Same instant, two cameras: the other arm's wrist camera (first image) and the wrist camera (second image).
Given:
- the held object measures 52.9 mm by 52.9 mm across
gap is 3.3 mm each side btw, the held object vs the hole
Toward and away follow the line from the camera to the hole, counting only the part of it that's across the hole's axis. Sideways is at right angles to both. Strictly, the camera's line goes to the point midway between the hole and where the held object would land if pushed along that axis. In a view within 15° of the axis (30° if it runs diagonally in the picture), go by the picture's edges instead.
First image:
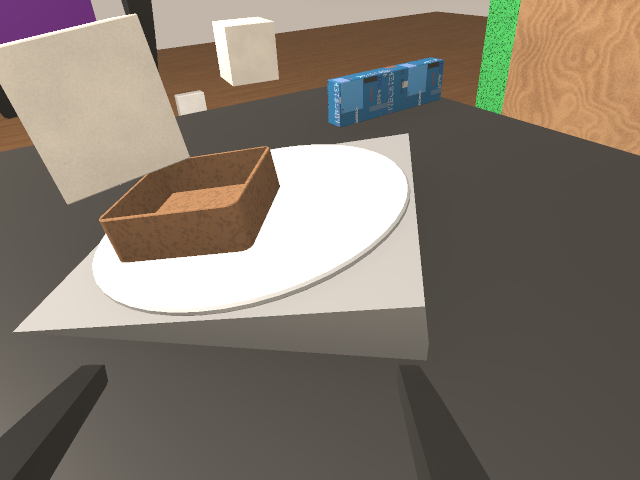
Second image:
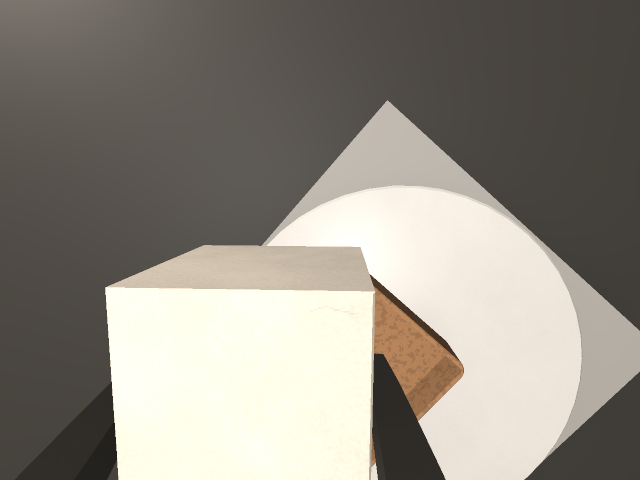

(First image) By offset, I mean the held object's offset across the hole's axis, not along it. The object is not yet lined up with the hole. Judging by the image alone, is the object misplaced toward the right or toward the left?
Toward the left
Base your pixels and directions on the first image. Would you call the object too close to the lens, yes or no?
No
